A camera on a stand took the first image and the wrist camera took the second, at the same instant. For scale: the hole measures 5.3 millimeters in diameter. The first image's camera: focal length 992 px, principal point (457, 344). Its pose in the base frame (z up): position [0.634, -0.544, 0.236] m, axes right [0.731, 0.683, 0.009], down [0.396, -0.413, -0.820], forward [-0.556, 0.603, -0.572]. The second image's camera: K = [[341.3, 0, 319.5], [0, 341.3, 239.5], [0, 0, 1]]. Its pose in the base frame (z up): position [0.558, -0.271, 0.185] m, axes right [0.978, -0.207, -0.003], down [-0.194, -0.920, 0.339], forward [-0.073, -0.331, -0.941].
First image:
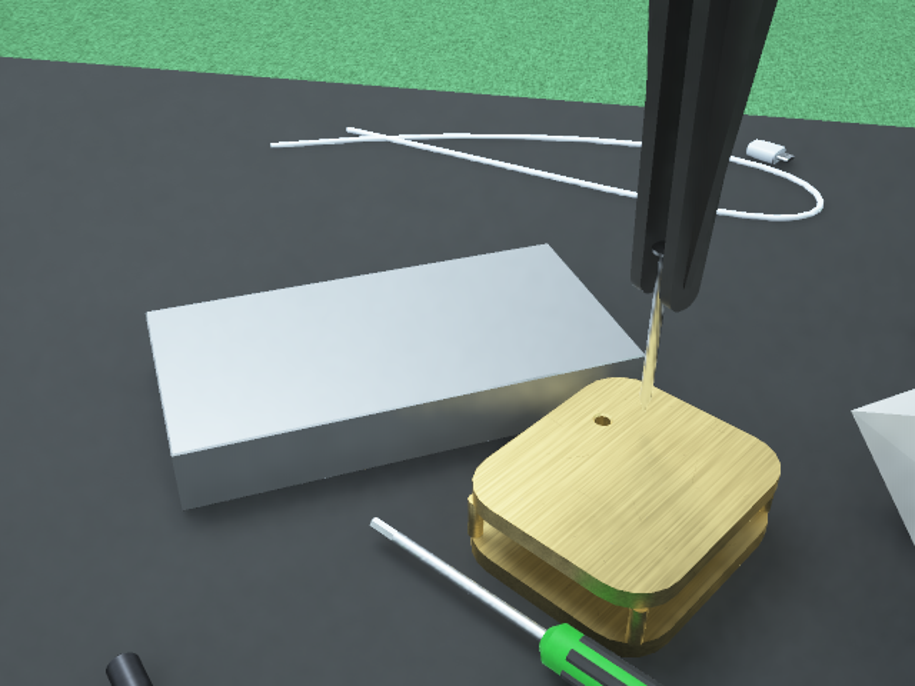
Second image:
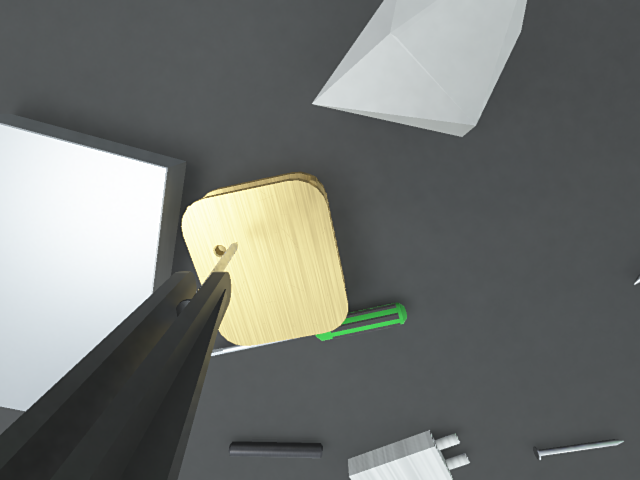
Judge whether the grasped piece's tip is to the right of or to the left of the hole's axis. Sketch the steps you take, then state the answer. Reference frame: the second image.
Tip at (236, 242), hole at (220, 251)
Gap along the axis ≈ 7.0 mm
Pushed straight in, it lands at (240, 237)
Its miss has a component of 21.6 px to the right
Scale that way ≈ 2.02 px/mm
Offset = 21.6 / 2.02 = 10.7 mm
Final answer: right
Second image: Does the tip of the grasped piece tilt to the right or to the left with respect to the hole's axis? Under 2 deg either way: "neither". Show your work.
Tip at (236, 242)
30 mm back along its center line: (218, 269)
If it were straight, that would be at (219, 269)
The difference has a component of 0.3 px to the left
At about 2.57 px/mm, that's 0.3 / 2.57 = 0.1 mm
Its rear end leans asin(0.1 / 30) = 0° that way
Final answer: neither
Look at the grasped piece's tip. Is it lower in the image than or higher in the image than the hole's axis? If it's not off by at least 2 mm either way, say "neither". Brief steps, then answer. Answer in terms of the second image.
Tip at (236, 242), hole at (220, 251)
Gap along the axis ≈ 7.0 mm
Pushed straight in, it lands at (240, 237)
Its miss has a component of 13.6 px toward the top of the picture
Scale that way ≈ 1.9 px/mm
Offset = 13.6 / 1.9 = 7.2 mm
Final answer: higher
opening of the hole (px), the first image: (602, 419)
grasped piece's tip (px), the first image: (643, 411)
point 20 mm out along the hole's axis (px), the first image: (608, 371)
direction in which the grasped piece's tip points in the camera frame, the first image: [0.00, 0.82, 0.57]
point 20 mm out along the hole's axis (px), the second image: (207, 267)
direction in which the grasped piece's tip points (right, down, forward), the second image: [0.01, -0.34, 0.94]
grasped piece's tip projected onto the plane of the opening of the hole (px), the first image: (640, 428)
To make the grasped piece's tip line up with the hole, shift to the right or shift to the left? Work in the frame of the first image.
left
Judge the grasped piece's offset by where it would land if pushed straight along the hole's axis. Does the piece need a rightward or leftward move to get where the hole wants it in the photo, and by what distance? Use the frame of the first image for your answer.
Leftward, 12.7 mm
